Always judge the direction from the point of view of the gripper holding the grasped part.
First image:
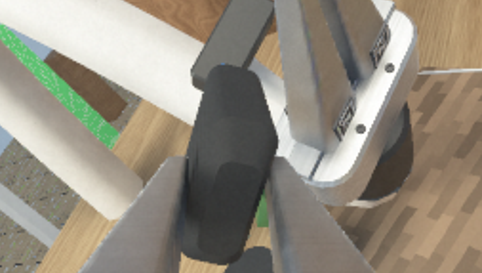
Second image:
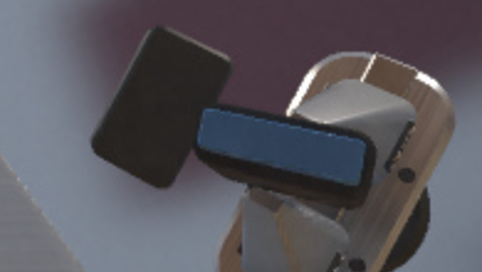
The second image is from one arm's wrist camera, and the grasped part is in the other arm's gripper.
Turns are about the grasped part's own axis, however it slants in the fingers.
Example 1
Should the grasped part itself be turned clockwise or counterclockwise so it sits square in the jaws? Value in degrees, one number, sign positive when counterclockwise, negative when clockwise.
+16
